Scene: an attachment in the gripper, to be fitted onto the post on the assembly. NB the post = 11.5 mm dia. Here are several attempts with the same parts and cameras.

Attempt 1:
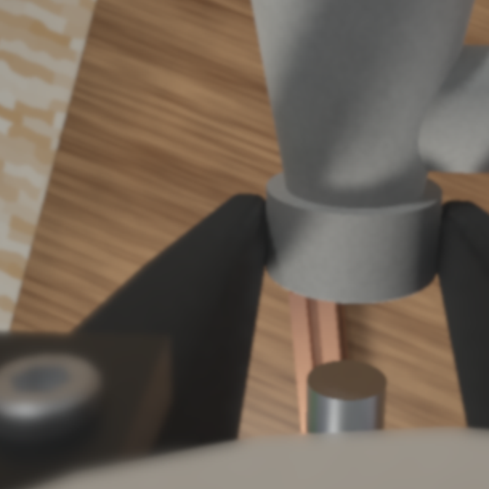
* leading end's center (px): (351, 268)

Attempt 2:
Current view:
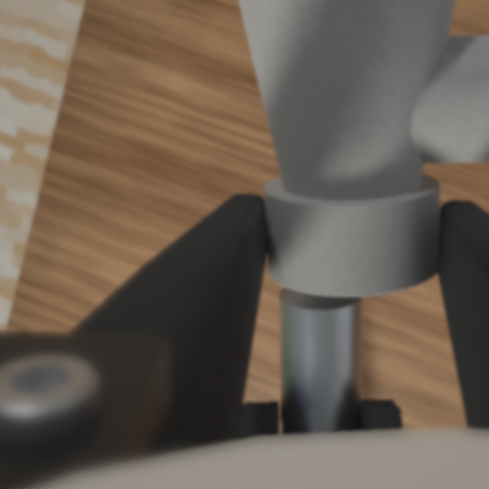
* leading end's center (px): (353, 268)

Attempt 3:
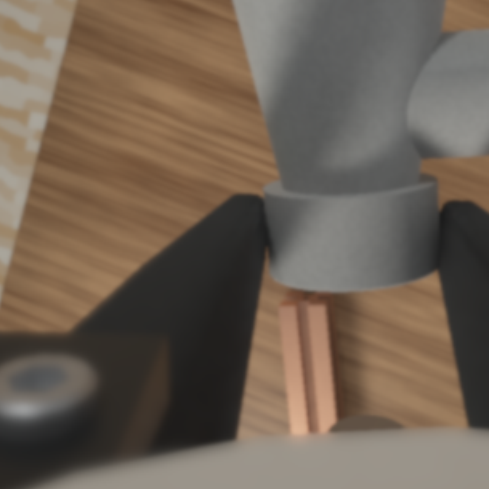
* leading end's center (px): (354, 267)

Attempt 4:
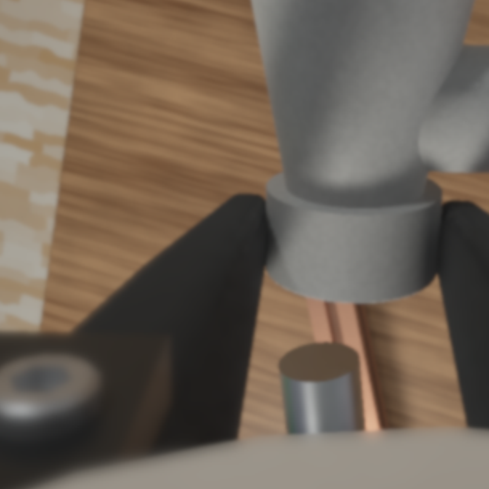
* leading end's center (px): (351, 268)

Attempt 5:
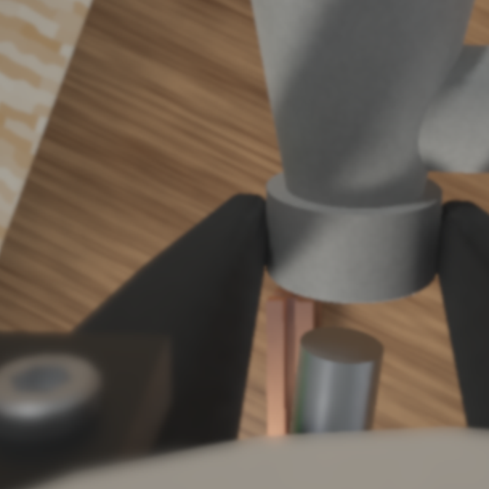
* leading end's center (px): (351, 268)

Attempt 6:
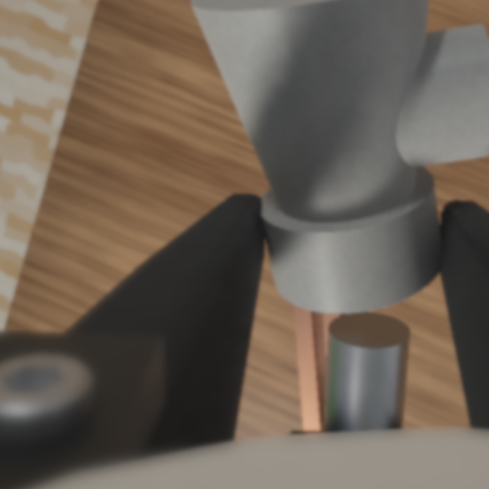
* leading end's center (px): (359, 268)
